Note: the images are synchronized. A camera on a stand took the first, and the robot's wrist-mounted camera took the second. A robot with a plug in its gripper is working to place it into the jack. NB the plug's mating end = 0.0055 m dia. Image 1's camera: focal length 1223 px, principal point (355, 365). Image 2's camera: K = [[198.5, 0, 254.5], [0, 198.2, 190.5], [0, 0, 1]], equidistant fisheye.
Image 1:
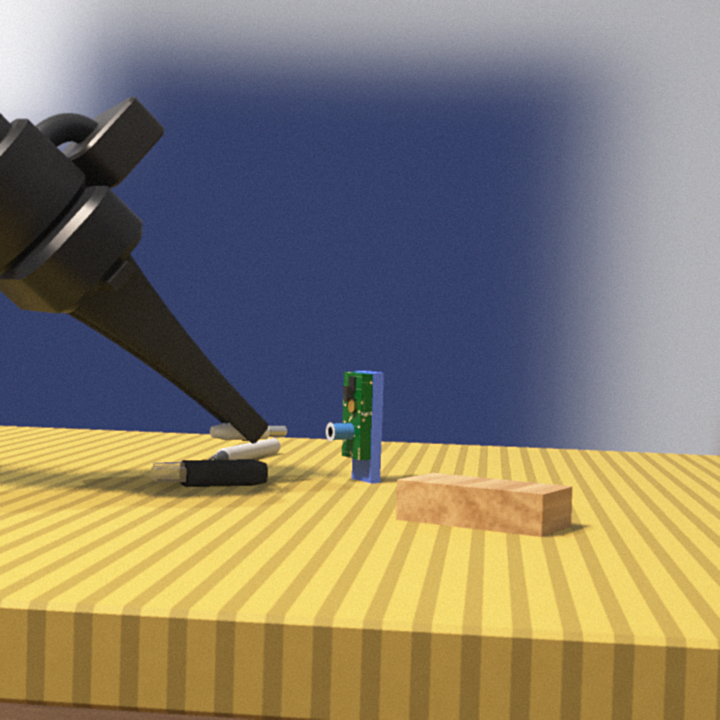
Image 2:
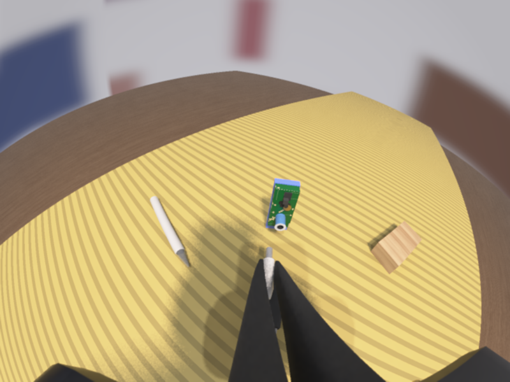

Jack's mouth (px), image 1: (330, 431)
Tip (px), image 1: (285, 431)
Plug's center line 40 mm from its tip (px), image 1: (213, 431)
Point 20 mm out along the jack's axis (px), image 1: (296, 432)
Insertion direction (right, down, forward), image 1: [0.88, 0.01, 0.48]
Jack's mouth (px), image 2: (280, 227)
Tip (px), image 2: (269, 248)
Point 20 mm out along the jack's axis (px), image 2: (280, 246)
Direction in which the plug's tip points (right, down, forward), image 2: [0.09, -0.65, 0.75]
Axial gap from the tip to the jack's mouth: 22.1 mm
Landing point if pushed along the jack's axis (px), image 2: (270, 226)
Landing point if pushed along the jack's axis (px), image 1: (323, 430)

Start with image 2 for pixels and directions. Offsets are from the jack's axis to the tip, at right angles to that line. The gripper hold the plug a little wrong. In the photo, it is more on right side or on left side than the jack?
Left side

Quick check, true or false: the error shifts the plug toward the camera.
True

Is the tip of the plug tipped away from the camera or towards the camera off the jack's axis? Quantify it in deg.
0°

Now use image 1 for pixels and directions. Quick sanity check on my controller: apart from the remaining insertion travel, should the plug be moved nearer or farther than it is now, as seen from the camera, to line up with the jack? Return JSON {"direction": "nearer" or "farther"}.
{"direction": "nearer"}
